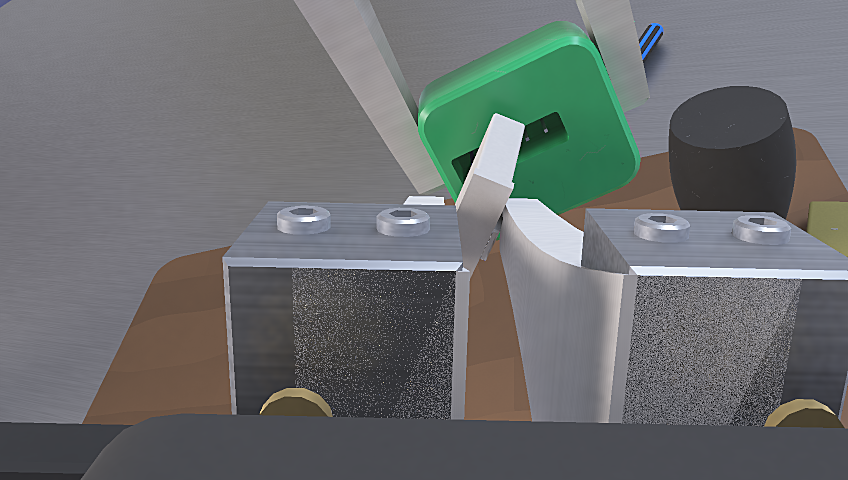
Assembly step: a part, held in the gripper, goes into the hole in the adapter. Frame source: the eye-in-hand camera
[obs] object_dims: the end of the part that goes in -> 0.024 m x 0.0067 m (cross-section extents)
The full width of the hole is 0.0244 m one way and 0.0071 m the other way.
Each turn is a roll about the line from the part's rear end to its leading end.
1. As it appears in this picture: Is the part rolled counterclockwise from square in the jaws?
no
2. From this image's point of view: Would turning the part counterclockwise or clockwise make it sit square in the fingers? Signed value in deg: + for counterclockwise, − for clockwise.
17
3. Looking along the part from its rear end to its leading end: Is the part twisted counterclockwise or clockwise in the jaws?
clockwise
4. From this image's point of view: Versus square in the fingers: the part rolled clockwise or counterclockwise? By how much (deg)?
clockwise, 17°
